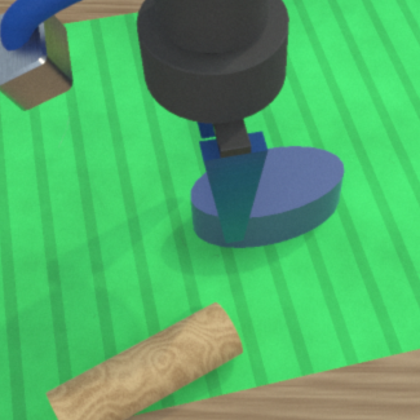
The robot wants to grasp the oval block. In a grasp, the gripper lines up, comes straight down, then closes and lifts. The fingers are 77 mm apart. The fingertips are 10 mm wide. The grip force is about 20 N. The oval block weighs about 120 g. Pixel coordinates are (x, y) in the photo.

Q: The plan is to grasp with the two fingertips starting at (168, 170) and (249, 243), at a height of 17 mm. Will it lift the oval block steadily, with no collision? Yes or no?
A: No
